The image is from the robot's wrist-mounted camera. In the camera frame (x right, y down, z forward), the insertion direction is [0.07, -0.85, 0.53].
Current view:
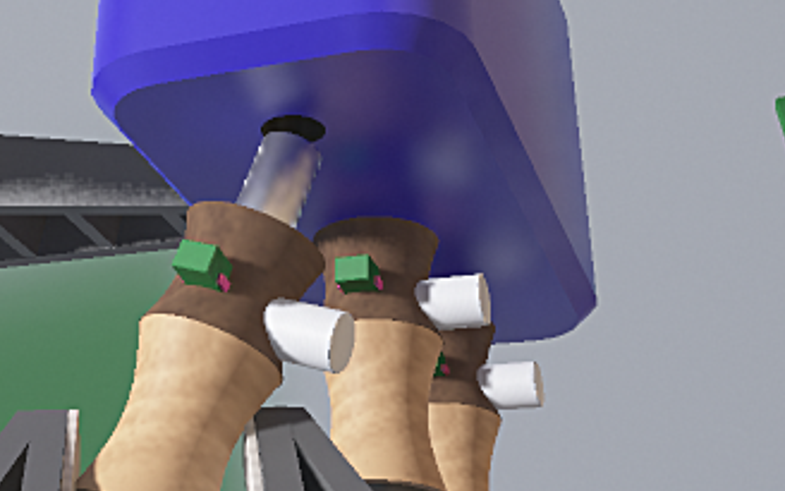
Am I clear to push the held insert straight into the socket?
No. Swing the held insert's tail end 19 deg right, pivoting on its leading end. Then slide it straight in.
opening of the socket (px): (293, 130)
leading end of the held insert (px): (293, 147)
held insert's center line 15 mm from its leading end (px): (226, 311)
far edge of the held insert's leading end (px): (292, 162)
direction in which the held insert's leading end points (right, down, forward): [0.40, -0.79, 0.47]
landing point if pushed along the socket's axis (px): (293, 129)
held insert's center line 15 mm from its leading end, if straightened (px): (291, 324)
